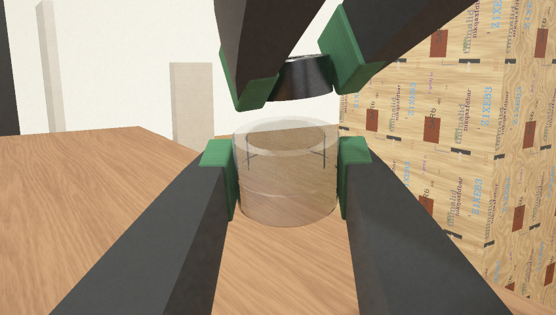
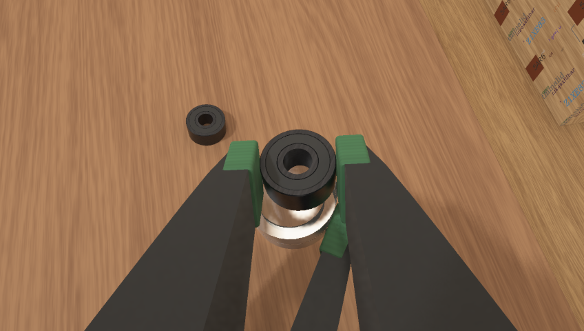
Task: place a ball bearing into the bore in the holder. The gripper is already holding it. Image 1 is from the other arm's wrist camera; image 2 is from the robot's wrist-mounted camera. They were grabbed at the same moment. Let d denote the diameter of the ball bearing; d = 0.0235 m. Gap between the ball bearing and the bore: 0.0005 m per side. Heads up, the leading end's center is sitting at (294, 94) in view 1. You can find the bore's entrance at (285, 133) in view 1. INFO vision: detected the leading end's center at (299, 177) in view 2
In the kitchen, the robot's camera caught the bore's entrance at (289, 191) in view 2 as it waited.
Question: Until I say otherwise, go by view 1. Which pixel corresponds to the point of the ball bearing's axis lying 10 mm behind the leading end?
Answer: (290, 60)
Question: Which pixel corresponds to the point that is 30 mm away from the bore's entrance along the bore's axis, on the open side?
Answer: (282, 34)
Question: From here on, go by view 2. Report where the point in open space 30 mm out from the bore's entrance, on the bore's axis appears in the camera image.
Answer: (283, 163)
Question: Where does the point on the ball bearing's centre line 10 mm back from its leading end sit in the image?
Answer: (297, 162)
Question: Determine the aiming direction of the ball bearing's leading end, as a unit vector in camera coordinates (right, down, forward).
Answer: [0.06, 0.49, 0.87]
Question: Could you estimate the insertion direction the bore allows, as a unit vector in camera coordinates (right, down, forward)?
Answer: [0.05, 0.32, 0.95]
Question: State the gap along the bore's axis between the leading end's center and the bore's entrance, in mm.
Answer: 11.6 mm
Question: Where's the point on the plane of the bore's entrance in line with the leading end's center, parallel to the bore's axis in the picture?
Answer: (301, 187)
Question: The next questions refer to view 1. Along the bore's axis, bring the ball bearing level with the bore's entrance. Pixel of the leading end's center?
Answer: (295, 130)
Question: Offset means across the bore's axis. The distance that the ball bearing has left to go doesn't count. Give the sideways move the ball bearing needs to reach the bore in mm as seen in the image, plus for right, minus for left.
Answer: -3.1 mm
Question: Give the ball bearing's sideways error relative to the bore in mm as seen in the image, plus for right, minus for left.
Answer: +3.1 mm
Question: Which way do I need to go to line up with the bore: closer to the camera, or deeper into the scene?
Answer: Closer to the camera.
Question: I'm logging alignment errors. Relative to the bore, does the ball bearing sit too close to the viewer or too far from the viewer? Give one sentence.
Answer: It sits too far from the viewer.
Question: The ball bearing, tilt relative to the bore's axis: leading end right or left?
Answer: right
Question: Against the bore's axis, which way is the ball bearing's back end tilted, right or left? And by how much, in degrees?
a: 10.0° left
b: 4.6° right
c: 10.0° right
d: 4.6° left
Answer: d
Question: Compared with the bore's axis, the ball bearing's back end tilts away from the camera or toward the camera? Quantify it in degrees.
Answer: away, 9.5°
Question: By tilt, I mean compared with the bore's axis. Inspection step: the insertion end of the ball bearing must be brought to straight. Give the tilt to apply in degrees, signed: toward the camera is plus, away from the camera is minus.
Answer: -9.5°
